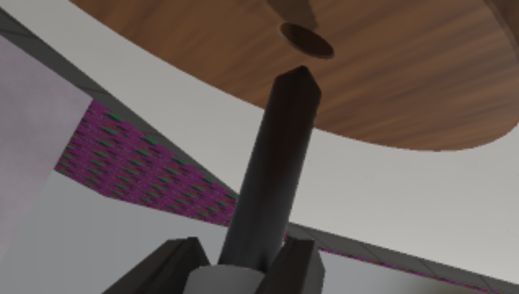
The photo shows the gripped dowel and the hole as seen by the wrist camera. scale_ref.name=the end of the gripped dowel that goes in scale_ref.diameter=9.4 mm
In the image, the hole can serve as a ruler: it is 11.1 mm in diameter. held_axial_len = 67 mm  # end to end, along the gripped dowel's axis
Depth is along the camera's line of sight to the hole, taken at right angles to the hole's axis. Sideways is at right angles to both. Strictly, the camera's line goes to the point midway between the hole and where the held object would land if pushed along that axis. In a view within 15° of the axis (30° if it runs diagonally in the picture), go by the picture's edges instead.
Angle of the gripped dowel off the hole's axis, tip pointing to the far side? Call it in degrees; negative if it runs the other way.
17
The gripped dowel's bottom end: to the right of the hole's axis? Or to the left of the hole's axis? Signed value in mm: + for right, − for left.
1.7
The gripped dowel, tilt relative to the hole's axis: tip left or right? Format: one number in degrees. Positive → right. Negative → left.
-6
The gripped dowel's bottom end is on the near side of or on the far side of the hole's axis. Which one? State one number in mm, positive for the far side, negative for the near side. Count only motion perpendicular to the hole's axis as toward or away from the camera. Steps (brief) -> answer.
Tip at (303, 68), hole at (306, 41)
Gap along the axis ≈ 4.6 mm
Pushed straight in, it lands at (312, 50)
Its miss has a component of 4.6 px to the far side
Scale that way ≈ 1.9 px/mm
Offset = 4.6 / 1.9 = 2.4 mm
Final answer: 2.4
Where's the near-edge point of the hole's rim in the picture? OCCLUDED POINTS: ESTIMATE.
(310, 31)
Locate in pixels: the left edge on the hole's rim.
(279, 28)
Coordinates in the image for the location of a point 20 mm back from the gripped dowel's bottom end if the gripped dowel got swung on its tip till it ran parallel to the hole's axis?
(265, 151)
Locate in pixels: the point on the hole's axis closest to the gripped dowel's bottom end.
(297, 60)
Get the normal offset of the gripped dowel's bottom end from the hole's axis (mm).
3.0
